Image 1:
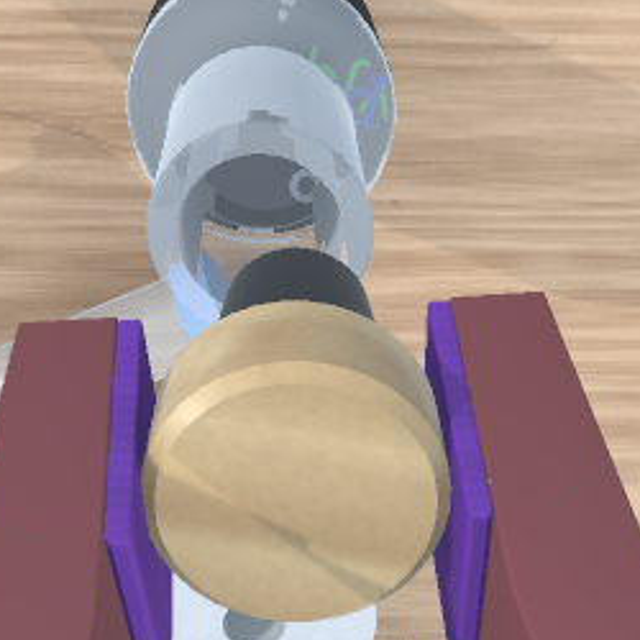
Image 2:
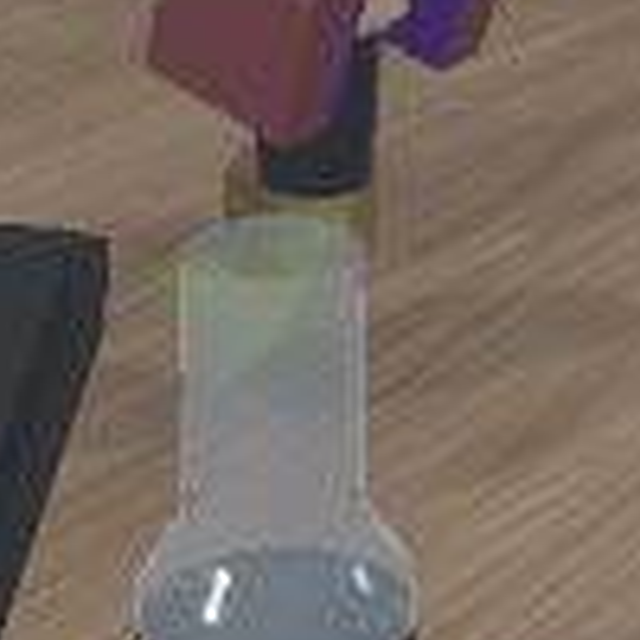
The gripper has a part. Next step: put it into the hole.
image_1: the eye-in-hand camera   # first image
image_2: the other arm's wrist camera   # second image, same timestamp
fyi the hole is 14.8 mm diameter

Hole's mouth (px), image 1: (261, 236)
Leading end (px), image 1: (297, 317)
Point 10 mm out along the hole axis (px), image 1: (260, 278)
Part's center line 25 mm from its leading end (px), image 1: (297, 470)
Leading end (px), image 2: (315, 175)
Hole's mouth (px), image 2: (270, 248)
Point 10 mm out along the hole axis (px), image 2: (268, 162)
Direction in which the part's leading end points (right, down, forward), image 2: [-0.01, 0.96, 0.26]
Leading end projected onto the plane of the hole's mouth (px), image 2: (316, 248)
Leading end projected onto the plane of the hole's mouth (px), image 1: (295, 279)
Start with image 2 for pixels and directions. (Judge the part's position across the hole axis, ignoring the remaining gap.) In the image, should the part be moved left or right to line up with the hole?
Left
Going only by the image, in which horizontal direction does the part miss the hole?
Rightward
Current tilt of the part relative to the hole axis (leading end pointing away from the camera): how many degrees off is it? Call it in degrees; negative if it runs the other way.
1
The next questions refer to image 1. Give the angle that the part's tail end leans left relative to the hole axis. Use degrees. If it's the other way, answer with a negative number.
1
